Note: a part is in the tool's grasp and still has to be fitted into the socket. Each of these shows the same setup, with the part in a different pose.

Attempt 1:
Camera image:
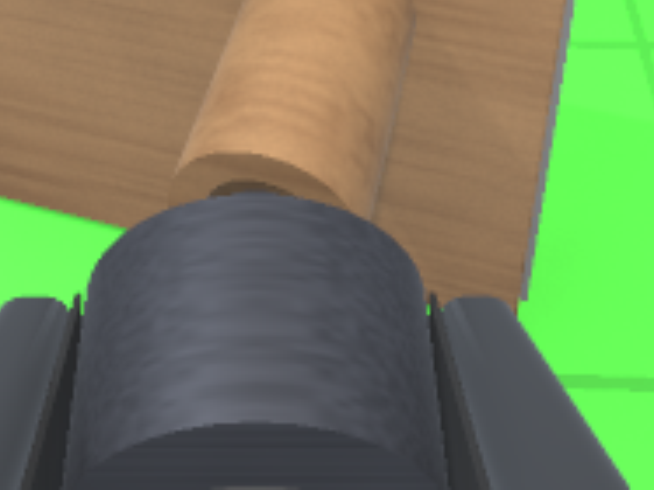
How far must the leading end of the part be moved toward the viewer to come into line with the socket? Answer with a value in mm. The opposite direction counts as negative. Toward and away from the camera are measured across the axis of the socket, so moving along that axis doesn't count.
-2
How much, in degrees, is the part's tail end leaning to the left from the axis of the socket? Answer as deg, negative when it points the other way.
-15

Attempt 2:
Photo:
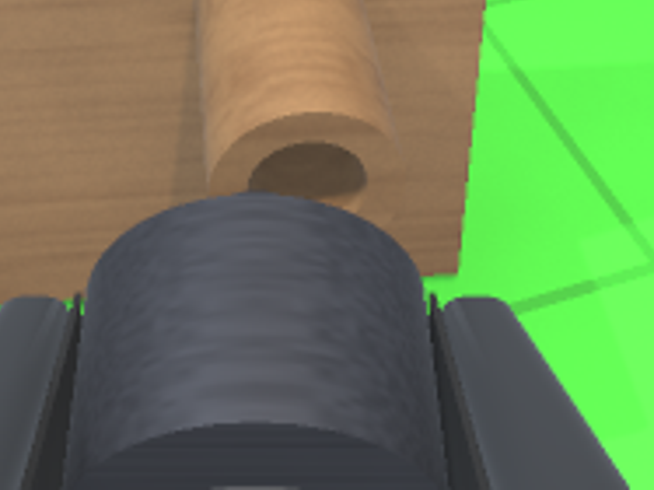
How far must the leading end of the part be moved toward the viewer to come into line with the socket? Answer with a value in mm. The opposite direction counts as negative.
-1
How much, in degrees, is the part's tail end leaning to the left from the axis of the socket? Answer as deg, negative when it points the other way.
6
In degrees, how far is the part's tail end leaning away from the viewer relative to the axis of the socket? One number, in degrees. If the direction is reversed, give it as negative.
5

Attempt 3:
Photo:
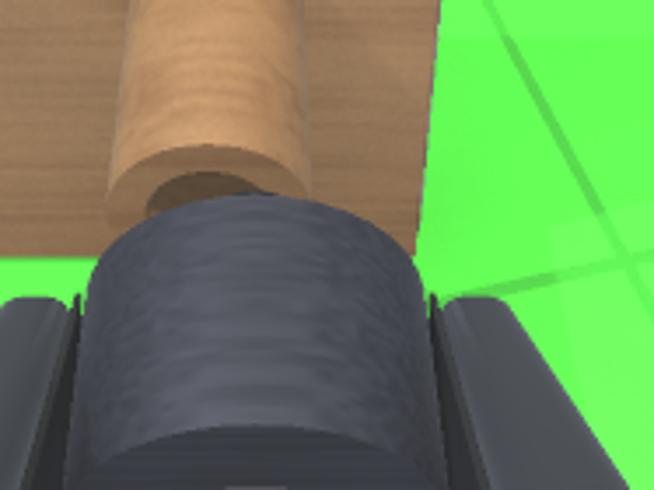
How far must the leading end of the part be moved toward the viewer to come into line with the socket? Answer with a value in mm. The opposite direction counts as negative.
0
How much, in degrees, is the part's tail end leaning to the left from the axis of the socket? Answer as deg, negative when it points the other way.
0
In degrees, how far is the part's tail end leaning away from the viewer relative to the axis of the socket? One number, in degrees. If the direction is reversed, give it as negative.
0

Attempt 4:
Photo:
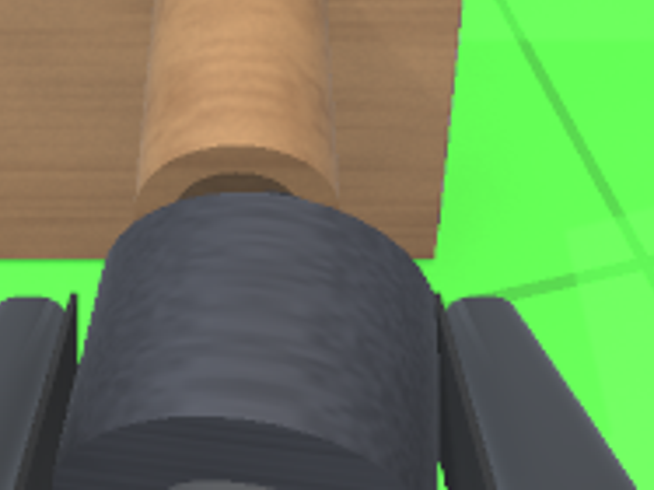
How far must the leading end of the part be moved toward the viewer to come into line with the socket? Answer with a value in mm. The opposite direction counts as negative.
0
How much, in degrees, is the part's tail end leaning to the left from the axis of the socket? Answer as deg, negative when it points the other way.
7
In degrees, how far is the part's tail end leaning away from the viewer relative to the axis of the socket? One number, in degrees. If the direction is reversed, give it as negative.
0

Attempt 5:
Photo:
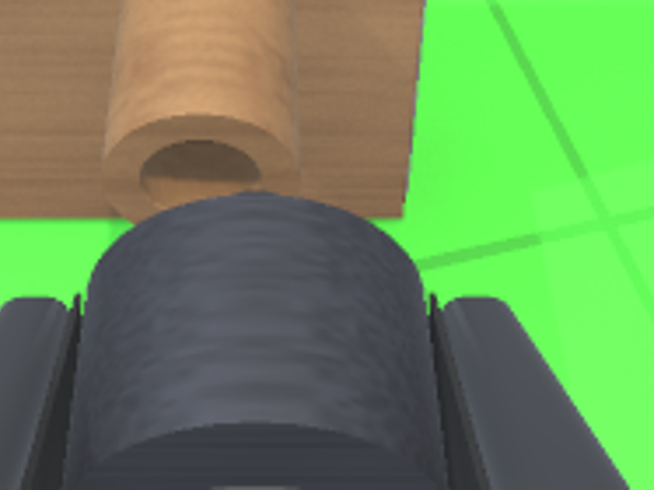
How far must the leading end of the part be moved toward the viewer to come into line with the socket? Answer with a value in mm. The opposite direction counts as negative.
-1
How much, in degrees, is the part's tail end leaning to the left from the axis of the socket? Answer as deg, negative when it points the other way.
0
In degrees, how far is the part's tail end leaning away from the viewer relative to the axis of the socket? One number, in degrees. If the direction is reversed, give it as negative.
-2

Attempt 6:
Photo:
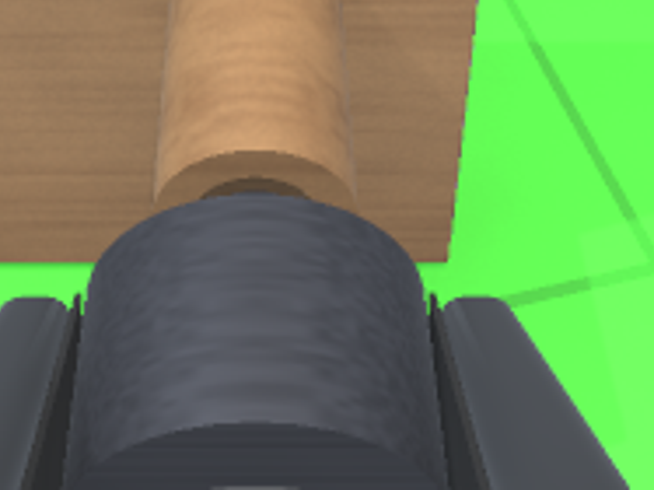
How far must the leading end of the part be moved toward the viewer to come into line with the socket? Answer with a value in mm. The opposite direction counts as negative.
0
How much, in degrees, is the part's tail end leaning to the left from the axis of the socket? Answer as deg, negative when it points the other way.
0
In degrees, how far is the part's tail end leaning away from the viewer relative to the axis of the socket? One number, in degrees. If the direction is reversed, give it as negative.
0

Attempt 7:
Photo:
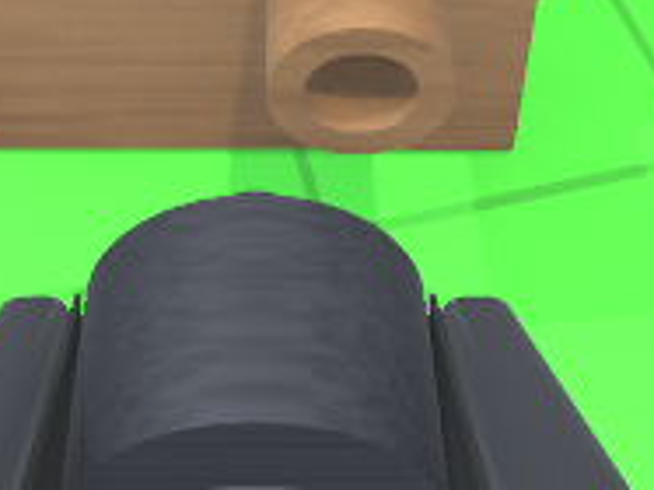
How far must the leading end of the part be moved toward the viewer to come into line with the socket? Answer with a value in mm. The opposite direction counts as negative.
1
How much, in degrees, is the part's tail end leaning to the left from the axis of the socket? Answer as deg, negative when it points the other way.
0
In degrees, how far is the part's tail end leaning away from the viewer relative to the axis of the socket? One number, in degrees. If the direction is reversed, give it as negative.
-3

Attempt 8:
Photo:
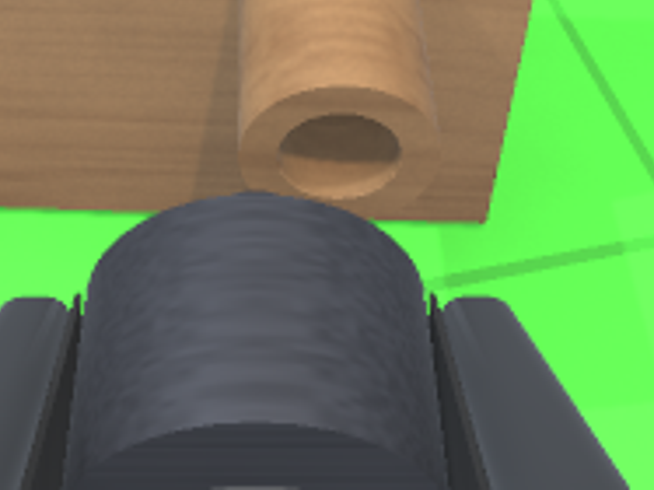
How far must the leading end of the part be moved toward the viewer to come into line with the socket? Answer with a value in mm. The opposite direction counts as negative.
3
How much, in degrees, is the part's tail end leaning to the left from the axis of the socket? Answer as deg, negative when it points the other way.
0
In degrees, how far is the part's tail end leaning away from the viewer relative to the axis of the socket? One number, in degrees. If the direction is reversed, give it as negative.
0
